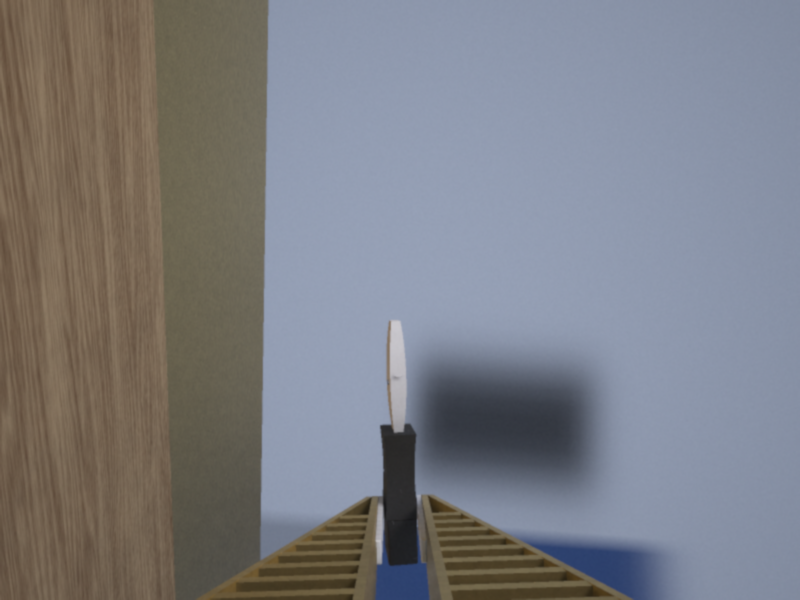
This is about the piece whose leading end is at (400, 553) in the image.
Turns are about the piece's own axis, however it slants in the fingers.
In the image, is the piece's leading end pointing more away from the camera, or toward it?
Away
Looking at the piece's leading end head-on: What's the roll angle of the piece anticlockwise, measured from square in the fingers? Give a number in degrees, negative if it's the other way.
-5.8
